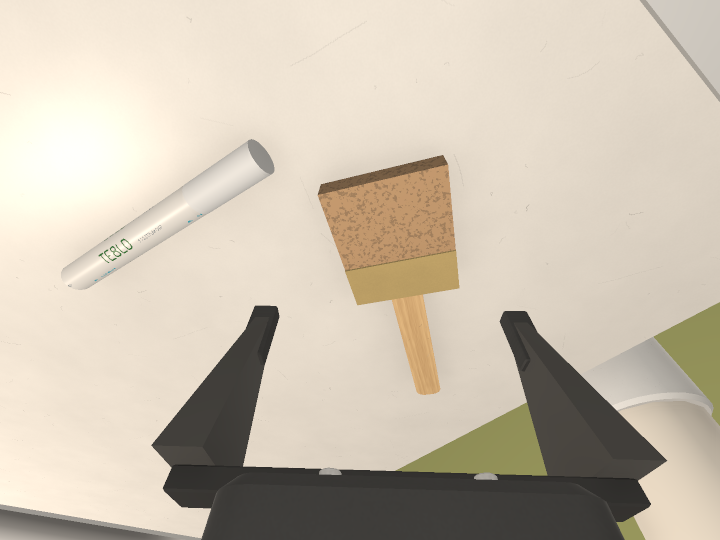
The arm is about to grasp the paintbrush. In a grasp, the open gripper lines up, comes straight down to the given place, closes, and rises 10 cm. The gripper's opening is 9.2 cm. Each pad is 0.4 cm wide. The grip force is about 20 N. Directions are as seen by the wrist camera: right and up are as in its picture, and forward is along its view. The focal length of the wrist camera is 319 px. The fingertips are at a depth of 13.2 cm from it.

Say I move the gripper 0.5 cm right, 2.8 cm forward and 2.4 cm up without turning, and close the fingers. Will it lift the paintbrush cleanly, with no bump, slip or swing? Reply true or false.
false
